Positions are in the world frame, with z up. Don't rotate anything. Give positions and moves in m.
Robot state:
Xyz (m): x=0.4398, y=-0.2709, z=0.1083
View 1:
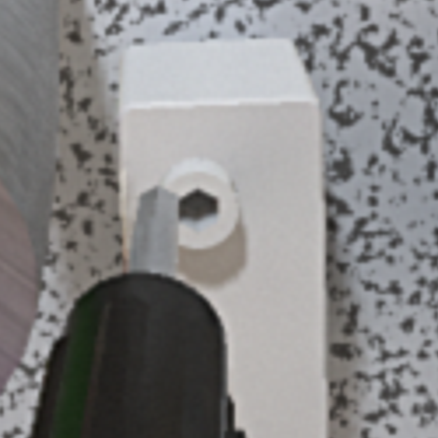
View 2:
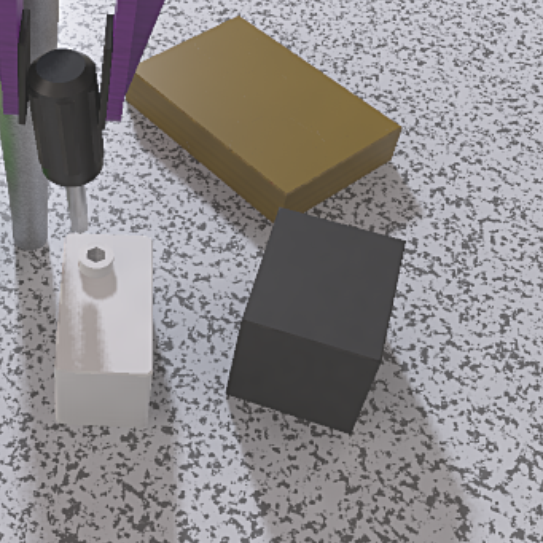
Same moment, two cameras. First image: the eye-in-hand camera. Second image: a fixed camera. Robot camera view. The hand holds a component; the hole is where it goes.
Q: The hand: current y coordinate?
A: -0.2709
